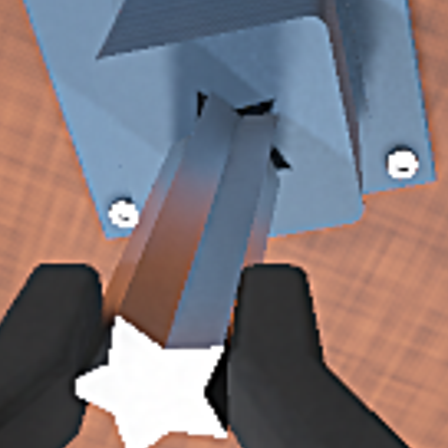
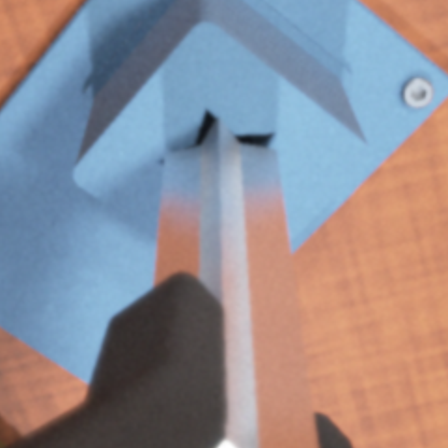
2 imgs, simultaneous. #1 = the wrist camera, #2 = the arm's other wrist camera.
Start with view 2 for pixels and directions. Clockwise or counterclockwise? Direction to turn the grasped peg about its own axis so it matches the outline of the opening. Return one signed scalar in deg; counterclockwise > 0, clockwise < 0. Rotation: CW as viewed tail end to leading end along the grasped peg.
11
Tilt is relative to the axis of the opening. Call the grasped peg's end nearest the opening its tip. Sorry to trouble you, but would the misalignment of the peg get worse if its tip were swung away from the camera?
No
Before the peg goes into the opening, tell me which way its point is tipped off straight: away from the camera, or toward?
Toward
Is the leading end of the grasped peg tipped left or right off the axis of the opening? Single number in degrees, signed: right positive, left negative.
1
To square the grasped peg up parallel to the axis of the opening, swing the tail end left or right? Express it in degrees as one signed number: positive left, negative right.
-1
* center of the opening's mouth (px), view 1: x=231, y=143
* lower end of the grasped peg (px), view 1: x=231, y=146
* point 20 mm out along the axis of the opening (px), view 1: x=220, y=210
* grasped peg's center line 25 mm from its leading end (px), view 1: x=206, y=222
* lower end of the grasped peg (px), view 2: x=221, y=167
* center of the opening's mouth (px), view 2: x=221, y=165
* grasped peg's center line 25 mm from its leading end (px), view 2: x=224, y=267
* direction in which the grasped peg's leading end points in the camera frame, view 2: [0.02, -0.43, 0.90]
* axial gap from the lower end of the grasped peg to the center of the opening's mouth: 1 mm
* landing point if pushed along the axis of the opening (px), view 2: x=221, y=165
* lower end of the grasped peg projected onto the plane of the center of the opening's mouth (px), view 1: x=231, y=143
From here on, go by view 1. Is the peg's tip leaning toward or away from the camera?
It's leaning away from the camera.
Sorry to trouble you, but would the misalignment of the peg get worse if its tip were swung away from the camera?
Yes
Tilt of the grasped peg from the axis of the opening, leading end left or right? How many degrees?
3 degrees right
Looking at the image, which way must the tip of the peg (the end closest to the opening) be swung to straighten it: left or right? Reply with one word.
left
